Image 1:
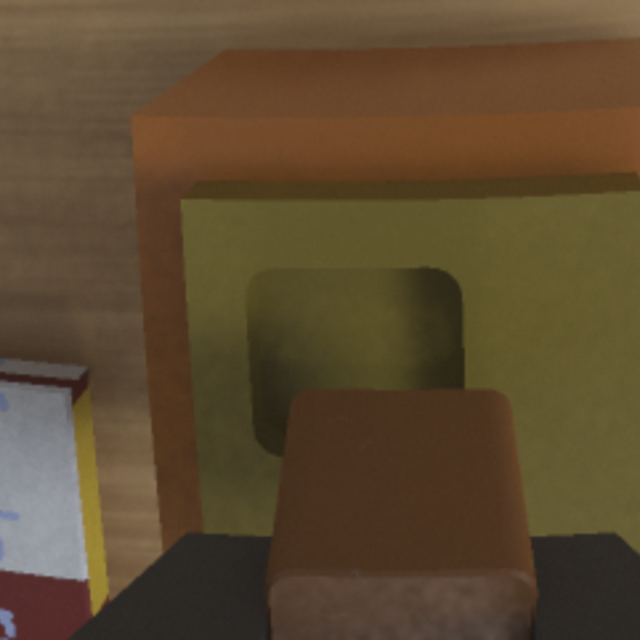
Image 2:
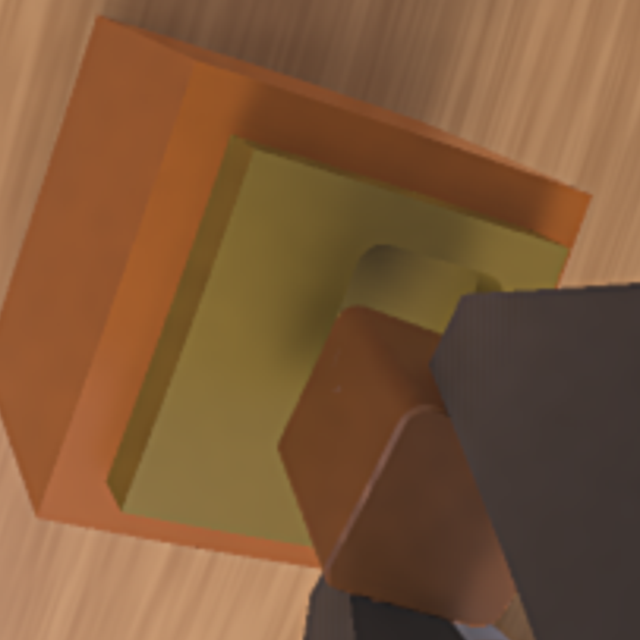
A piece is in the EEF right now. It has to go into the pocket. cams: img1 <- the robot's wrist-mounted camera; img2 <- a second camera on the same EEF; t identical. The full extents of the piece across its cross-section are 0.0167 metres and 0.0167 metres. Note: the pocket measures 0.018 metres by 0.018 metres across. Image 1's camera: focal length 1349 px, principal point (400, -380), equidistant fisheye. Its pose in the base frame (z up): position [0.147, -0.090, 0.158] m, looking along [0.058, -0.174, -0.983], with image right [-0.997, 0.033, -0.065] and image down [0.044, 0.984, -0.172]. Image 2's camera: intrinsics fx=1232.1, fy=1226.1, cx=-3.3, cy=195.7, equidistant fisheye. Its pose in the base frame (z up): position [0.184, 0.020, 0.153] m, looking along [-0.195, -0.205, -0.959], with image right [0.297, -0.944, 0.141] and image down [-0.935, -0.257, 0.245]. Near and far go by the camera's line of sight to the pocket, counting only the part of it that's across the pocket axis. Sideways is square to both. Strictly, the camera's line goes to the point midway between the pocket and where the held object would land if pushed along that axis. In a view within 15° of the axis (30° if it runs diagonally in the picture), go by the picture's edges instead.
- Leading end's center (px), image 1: (400, 473)
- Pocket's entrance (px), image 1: (355, 366)
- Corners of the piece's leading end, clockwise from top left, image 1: (289, 385), (512, 385), (505, 549), (296, 549)
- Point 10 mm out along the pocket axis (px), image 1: (343, 412)
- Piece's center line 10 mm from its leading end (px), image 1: (400, 550)
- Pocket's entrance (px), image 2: (409, 342)
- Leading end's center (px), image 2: (386, 405)
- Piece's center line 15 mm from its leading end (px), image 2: (430, 480)
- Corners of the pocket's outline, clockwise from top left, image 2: (366, 238), (510, 280), (445, 437), (301, 406)
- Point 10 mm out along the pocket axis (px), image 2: (455, 380)
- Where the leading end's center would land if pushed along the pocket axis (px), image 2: (346, 368)
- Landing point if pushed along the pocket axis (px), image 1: (408, 426)

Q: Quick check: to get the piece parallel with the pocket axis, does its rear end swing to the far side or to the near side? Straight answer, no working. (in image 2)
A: Far side

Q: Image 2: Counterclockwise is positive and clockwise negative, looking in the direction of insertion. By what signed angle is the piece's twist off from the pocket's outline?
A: -2°

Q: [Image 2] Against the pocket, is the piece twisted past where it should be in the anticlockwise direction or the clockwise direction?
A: clockwise

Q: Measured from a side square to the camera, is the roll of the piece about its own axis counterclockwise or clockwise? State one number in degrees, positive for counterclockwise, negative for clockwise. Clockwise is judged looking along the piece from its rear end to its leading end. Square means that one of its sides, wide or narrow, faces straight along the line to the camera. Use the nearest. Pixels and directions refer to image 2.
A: +36

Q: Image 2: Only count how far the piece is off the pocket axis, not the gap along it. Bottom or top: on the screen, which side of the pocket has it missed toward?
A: bottom

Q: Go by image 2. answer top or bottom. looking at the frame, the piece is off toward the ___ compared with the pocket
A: bottom

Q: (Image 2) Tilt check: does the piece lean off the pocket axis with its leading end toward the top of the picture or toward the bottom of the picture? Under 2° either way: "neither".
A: Up

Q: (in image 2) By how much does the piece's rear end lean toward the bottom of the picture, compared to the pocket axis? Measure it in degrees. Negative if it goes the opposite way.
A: +7

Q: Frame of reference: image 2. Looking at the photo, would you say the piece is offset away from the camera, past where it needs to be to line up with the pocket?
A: No

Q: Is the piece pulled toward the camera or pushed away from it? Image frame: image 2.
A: pulled

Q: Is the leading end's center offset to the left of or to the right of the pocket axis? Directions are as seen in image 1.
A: Right

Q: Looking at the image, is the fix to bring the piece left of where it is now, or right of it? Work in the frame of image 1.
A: The fix is to bring it left.
